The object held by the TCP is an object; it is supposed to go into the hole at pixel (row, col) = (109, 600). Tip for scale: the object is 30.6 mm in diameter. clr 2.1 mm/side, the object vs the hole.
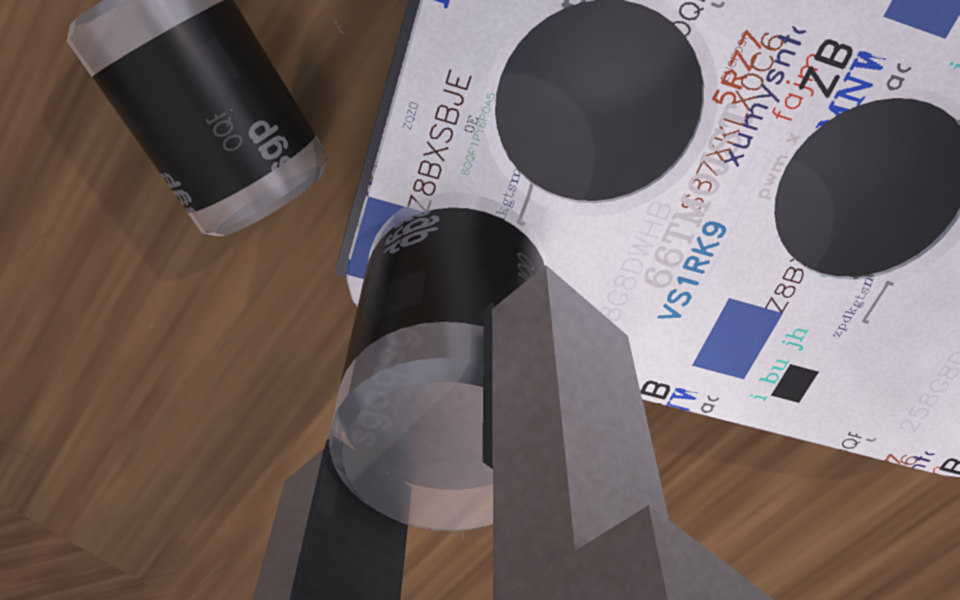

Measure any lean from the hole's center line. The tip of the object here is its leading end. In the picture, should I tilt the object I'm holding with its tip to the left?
Yes

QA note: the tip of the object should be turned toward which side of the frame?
Left

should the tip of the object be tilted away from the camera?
yes

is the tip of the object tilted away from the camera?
no

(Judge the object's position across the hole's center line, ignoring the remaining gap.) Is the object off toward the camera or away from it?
away

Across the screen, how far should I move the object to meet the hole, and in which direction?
29 mm to the right

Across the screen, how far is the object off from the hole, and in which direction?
29 mm to the left
